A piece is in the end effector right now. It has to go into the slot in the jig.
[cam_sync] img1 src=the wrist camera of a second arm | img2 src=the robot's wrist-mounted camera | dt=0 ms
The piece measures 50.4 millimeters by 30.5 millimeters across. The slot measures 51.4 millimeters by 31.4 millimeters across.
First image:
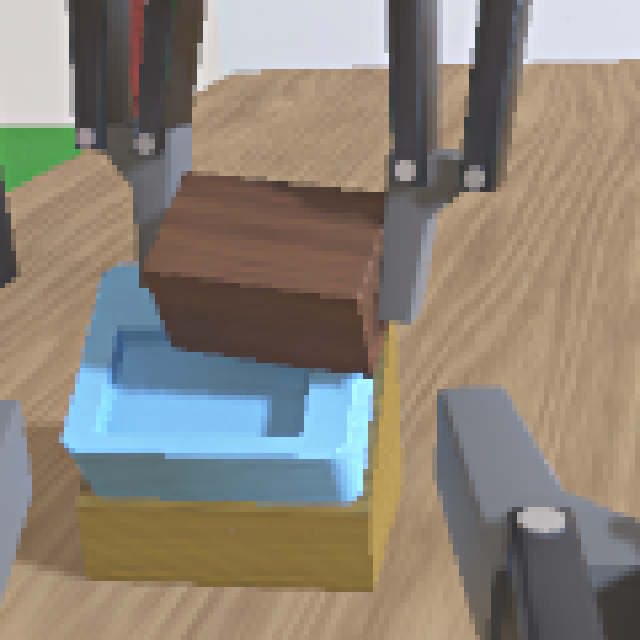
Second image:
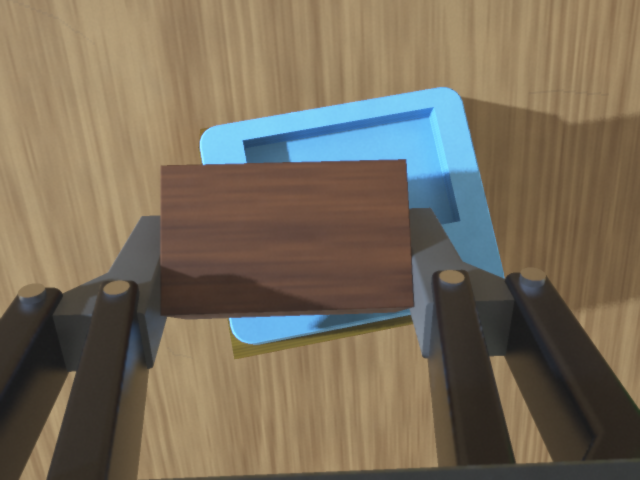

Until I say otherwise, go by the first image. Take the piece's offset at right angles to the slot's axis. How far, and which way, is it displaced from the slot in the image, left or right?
24.2 mm right
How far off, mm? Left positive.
-24.2 mm
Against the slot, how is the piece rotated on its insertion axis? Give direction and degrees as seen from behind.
Clockwise 9°
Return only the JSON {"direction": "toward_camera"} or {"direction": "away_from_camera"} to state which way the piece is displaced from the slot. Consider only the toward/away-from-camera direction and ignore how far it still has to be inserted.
{"direction": "away_from_camera"}
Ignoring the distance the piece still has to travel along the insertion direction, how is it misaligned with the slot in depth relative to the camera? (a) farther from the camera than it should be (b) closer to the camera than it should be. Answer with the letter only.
a
